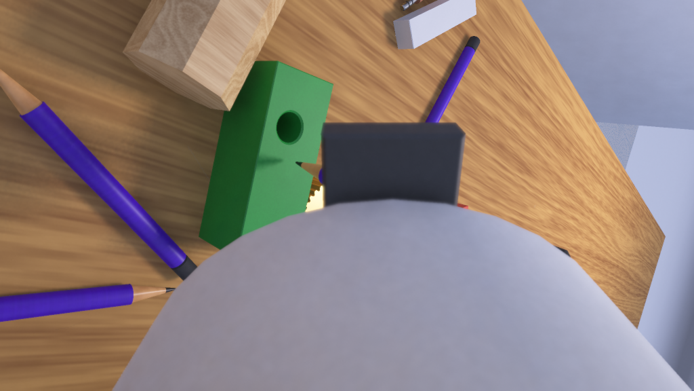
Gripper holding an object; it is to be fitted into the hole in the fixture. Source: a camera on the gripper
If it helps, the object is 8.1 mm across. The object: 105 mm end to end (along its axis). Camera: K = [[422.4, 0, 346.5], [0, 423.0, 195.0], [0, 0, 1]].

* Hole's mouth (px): (290, 127)
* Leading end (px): (296, 162)
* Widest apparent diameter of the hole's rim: 31 px
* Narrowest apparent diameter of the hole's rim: 25 px
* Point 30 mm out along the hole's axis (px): (341, 136)
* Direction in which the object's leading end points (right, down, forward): [-0.70, -0.29, 0.65]
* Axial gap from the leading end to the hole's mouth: 3.9 mm
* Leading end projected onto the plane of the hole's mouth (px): (290, 161)

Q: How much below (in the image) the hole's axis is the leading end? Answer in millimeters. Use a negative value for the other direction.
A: 13.2

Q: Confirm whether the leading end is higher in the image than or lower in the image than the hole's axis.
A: Lower

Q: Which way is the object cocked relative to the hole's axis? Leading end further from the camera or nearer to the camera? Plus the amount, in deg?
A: 2 degrees nearer

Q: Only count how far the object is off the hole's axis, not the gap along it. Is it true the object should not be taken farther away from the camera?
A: Yes

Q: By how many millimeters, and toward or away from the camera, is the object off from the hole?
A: 3.3 mm away from the camera.

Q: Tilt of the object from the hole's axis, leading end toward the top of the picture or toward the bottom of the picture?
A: Up

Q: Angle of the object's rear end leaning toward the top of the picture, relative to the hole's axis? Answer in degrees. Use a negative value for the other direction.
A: -5
